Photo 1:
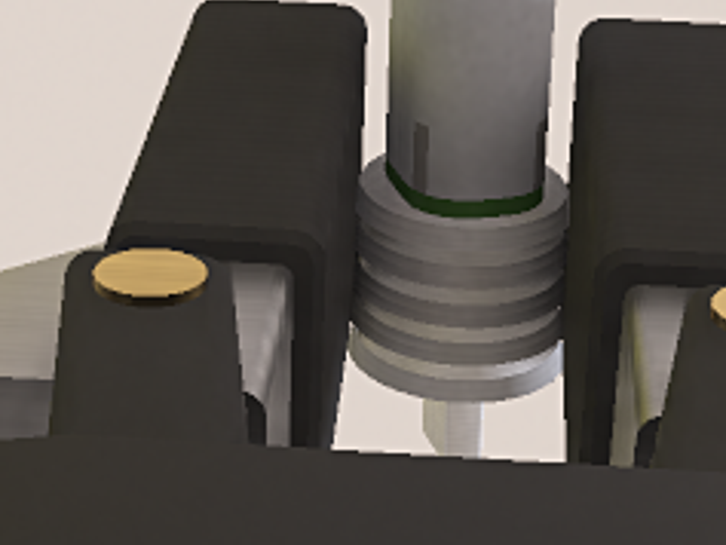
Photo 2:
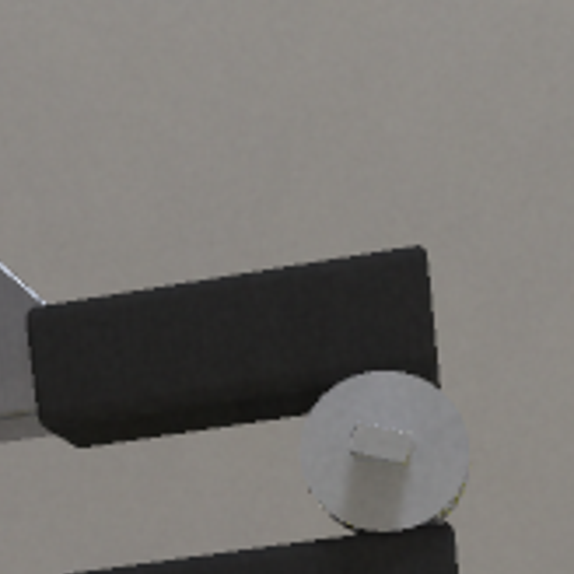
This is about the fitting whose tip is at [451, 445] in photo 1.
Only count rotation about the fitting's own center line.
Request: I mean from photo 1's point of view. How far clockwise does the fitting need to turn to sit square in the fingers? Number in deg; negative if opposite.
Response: 19
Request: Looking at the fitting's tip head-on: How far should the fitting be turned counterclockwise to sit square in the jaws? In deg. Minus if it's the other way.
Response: 19
